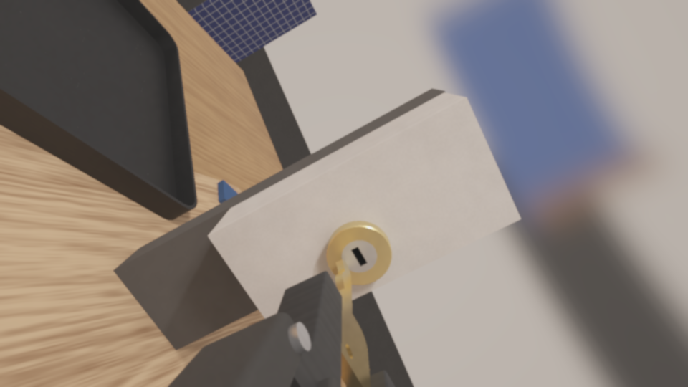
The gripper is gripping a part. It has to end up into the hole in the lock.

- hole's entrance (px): (359, 256)
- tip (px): (343, 264)
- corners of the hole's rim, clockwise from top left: (350, 250), (357, 246), (367, 263), (360, 266)
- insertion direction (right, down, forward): [0.00, -0.29, 0.96]
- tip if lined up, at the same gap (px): (359, 256)
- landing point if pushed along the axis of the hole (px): (343, 264)
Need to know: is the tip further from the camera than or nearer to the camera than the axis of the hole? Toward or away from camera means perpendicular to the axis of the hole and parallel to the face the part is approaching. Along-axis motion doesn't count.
further
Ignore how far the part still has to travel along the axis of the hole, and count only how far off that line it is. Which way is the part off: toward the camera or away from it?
Away from the camera, 3.2 mm.
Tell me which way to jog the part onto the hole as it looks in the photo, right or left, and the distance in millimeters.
Right, 6.3 millimeters
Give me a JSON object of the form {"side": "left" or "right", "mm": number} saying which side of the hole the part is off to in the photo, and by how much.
{"side": "left", "mm": 6.3}
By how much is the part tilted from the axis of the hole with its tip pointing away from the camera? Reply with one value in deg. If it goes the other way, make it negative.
-1
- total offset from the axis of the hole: 7.1 mm
